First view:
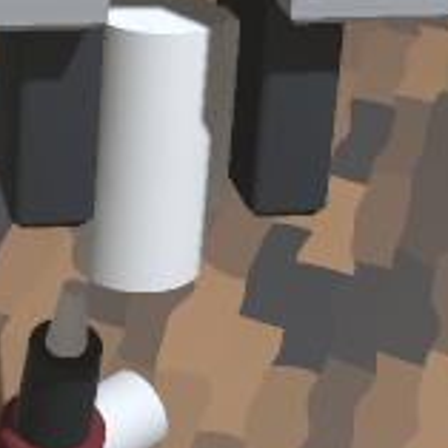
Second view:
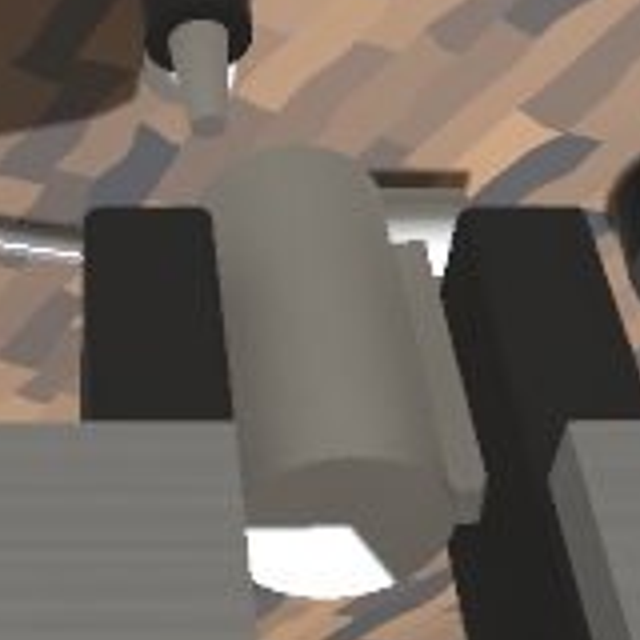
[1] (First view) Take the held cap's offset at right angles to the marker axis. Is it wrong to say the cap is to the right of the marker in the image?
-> No
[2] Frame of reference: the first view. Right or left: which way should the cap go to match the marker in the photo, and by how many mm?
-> Left, 6.7 mm
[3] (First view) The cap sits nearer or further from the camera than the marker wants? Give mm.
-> Nearer, 1.5 mm.
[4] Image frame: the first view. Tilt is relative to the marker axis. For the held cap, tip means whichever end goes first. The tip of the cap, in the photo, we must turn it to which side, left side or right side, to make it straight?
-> left
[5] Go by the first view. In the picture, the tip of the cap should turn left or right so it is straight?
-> left
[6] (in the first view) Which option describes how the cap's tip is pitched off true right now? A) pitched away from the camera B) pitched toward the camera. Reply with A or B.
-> B
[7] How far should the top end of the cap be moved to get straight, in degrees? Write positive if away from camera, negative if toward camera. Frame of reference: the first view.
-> -12.5°
